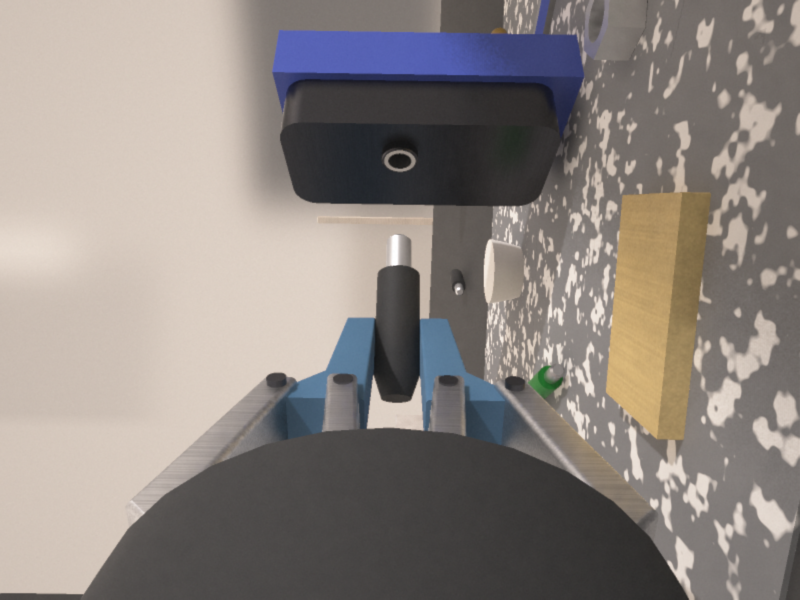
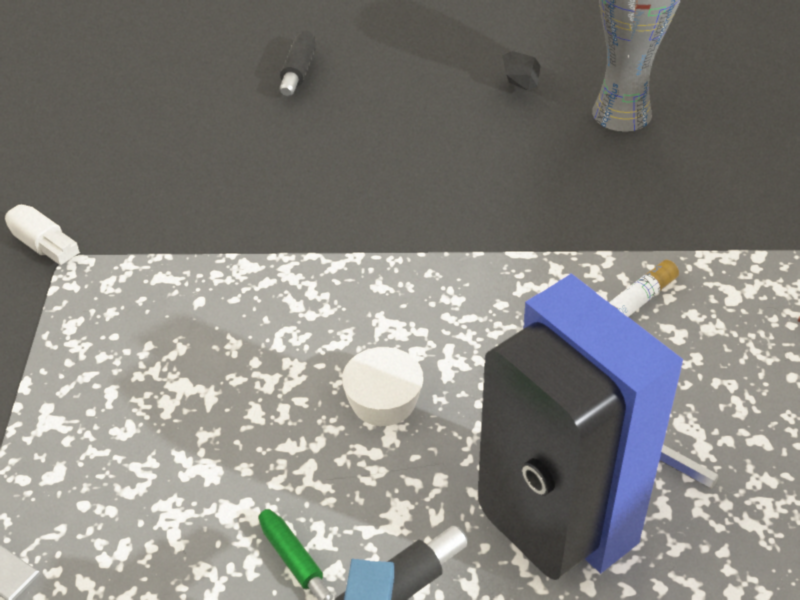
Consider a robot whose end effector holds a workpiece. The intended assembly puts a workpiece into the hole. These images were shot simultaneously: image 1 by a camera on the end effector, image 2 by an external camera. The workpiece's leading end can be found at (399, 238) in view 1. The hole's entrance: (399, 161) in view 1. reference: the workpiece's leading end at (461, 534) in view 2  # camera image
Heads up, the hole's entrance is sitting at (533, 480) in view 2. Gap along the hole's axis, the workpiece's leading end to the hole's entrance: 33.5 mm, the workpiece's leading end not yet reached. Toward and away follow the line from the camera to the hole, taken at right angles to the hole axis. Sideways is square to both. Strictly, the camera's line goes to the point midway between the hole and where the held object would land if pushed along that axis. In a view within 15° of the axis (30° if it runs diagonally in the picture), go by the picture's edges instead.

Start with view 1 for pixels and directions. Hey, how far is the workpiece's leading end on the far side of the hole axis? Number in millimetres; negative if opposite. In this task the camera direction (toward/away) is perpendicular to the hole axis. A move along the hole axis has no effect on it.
-0.5
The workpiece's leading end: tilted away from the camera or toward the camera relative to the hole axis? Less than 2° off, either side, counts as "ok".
ok
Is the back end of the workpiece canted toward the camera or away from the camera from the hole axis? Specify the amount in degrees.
0°
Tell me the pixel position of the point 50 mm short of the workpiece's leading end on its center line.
(396, 383)
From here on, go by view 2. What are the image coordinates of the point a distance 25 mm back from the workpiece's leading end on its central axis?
(403, 576)
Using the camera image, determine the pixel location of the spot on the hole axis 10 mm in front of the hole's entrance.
(512, 495)
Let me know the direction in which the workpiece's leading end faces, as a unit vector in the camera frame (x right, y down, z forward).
[0.78, -0.46, 0.42]
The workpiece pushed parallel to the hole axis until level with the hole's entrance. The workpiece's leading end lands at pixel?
(534, 481)
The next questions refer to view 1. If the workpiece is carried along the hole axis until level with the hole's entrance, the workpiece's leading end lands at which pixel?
(400, 160)
